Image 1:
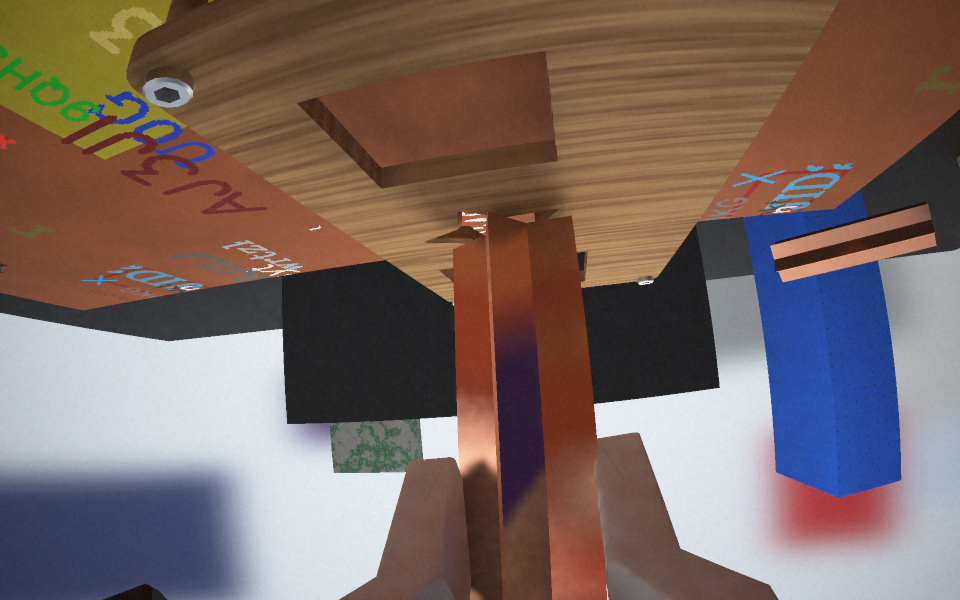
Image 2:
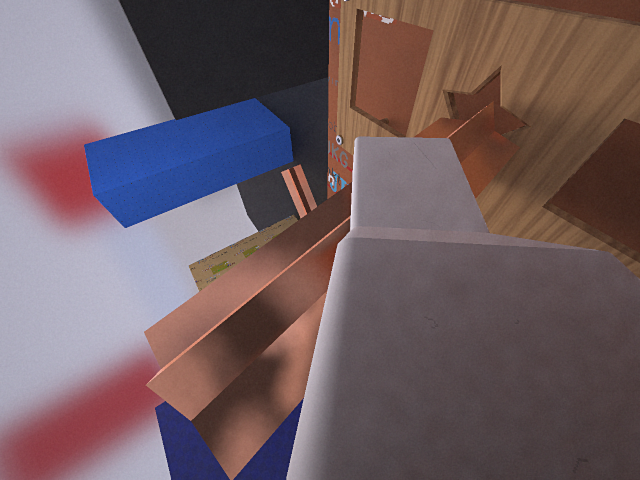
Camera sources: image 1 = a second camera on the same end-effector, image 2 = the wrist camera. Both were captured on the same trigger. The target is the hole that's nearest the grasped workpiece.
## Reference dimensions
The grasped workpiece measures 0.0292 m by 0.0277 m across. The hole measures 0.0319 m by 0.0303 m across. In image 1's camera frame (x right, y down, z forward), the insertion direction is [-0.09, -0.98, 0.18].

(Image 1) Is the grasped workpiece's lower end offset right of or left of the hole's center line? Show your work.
Tip at (518, 241), hole at (497, 232)
Gap along the axis ≈ 4.3 mm
Pushed straight in, it lands at (516, 223)
Its miss has a component of 19.8 px right
Scale that way ≈ 4.27 px/mm
Offset = 19.8 / 4.27 = 4.6 mm
Final answer: Right
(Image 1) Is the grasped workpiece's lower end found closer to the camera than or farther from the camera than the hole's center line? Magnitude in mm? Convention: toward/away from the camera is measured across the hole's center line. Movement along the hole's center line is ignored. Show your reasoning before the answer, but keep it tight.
Image 1: tip at (518, 241), hole at (497, 232)
Image 2: tip at (471, 143), hole at (475, 121)
Let g be the gap along the axis, d the offset away from image 1's camera, and s the offset to the right in image 1
s ≈ 4.7 mm
In image 1 it looks 2.6 mm out along the axis: 0.95 g + 0.3 d - 0.01 s = 2.6
In image 2 it looks 6.6 mm across the axis (down is positive): -0.8 d + 0.6 s = 6.6
Solving: g = 4.3 mm, d = -4.7 mm
Final answer: Closer, 4.7 mm
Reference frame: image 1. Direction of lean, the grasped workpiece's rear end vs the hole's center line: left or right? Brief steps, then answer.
Tip at (518, 241)
50 mm back along its center line: (534, 467)
If it were straight, that would be at (539, 464)
The difference has a component of 6.4 px left
At about 4.81 px/mm, that's 6.4 / 4.81 = 1.3 mm
Its rear end leans asin(1.3 / 50) = 1° that way, so its tip points right
Final answer: Left
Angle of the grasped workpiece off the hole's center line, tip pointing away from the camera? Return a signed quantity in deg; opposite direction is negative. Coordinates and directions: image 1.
+11
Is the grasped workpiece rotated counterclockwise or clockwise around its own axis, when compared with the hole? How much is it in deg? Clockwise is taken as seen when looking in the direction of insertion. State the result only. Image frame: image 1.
Clockwise, 1°
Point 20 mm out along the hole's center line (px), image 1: (505, 314)
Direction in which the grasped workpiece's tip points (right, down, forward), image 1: [-0.04, -0.93, 0.37]
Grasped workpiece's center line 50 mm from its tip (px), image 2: (396, 211)
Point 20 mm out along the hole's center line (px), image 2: (439, 138)
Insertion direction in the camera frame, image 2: [0.82, -0.45, 0.35]
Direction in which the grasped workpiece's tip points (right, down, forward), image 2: [0.70, -0.56, 0.45]
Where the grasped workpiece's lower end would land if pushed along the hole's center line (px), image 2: (478, 139)
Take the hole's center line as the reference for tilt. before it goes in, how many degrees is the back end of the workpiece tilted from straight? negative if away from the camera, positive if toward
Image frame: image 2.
+8°
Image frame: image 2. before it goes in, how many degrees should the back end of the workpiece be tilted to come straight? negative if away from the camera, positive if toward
-8°
